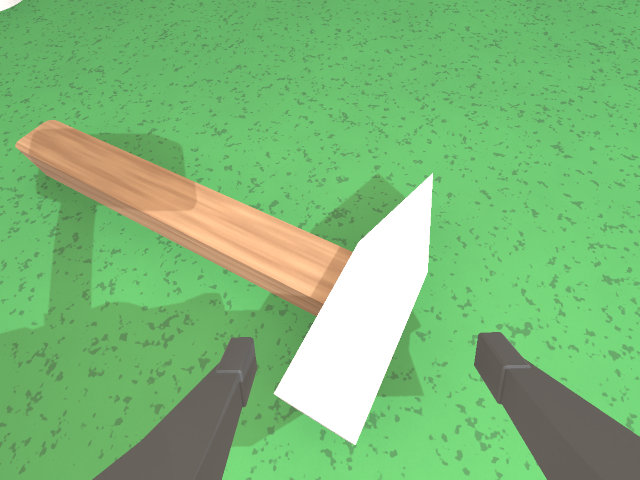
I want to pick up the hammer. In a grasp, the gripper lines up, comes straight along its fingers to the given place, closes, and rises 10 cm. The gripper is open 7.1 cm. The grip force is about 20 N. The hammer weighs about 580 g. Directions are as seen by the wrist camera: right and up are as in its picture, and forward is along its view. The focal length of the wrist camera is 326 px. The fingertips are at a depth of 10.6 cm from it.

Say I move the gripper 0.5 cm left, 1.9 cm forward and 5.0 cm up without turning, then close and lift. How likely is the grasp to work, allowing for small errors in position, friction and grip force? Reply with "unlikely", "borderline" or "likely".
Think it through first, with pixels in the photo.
Open fingertips: [253, 206] and [439, 200]
Their height above the table: 3.9 cm
Way in: clear.
Between the pads: nothing. They close 0.9 cm to the side of it.
Answer: unlikely

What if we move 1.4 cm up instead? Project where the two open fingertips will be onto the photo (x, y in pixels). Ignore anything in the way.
[255, 311] and [475, 307]

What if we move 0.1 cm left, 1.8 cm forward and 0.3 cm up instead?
[261, 328] and [448, 324]
